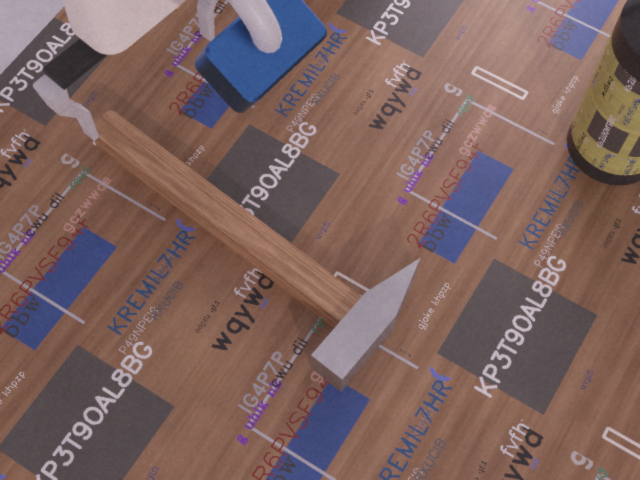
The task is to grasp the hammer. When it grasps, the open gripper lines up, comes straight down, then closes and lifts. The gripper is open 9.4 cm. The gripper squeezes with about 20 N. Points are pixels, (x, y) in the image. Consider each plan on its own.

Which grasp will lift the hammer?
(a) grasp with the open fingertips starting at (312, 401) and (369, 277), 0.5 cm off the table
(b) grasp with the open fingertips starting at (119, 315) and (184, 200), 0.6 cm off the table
(a)

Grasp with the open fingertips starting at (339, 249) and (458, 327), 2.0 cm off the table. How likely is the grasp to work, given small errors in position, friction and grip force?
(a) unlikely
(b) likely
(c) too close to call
c

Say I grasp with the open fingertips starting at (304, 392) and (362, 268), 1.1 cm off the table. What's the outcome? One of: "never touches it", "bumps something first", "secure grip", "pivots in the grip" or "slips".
secure grip

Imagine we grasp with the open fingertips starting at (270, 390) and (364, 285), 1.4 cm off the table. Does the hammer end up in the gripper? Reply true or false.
true

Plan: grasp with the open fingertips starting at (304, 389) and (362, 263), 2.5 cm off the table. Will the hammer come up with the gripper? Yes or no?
No

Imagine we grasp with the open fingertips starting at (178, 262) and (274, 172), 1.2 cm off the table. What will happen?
It swings in the fingers, since they grip too far from its center of mass.

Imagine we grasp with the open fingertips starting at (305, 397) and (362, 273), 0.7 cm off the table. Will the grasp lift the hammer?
Yes

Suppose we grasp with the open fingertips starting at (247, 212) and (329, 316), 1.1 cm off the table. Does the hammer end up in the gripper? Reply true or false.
false

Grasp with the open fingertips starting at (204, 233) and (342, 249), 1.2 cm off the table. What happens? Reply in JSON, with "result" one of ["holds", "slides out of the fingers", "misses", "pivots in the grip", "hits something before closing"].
{"result": "pivots in the grip"}

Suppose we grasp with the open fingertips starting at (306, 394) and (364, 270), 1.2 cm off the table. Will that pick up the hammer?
Yes.
